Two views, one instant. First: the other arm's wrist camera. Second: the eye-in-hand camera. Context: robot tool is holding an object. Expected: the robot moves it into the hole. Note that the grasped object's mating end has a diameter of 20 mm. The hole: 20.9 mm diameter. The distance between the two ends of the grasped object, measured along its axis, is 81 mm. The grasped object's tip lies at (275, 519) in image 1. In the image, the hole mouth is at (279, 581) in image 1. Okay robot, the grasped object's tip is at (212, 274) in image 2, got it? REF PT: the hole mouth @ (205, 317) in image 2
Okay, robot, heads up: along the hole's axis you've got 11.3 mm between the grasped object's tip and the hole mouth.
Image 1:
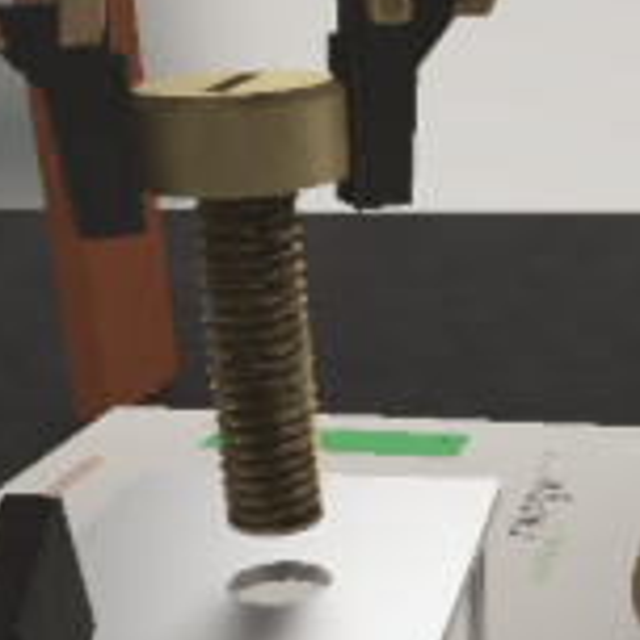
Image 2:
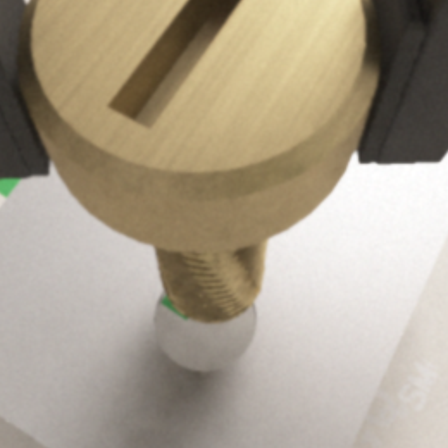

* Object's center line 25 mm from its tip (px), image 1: (264, 397)
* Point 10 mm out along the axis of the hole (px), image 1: (275, 535)
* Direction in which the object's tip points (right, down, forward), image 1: [0.05, 0.88, 0.48]
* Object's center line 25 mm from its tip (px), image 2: (209, 226)
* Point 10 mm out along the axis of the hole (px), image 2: (204, 302)
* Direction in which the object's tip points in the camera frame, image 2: [0.00, 0.51, 0.86]
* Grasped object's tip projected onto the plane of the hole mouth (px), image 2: (212, 293)
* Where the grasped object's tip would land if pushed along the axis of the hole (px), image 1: (280, 571)
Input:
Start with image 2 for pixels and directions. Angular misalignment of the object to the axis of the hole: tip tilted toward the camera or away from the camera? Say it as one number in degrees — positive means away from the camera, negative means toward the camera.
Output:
1
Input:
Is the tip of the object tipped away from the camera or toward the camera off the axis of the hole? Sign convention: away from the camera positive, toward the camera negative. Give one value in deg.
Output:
1
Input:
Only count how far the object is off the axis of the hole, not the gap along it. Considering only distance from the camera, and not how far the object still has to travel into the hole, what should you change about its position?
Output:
Move it closer to the camera
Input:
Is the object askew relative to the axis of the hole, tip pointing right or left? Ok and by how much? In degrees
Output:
1° right
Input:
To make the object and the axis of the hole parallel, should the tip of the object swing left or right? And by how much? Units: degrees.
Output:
1° left
